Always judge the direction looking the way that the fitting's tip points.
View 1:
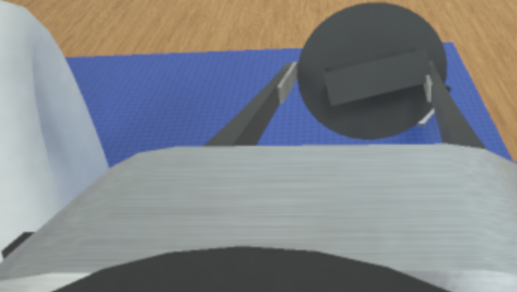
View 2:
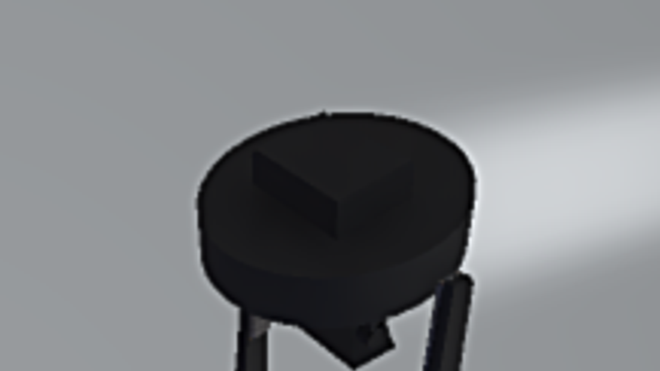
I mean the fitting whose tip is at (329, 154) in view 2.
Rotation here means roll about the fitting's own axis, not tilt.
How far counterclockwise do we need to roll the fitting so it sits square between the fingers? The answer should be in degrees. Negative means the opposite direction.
-12

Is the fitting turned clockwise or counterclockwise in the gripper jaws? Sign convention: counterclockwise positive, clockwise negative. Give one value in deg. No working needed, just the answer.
12

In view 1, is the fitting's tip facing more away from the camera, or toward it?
away
